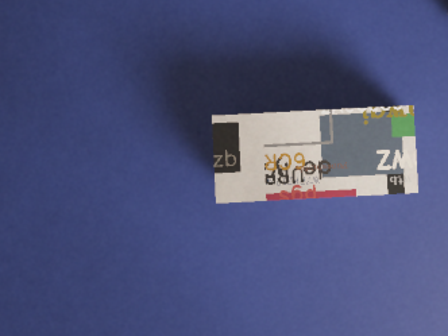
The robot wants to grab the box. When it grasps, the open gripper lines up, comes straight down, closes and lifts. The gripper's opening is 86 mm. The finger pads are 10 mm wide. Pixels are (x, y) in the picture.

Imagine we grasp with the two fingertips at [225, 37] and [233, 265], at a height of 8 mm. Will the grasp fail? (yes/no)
no
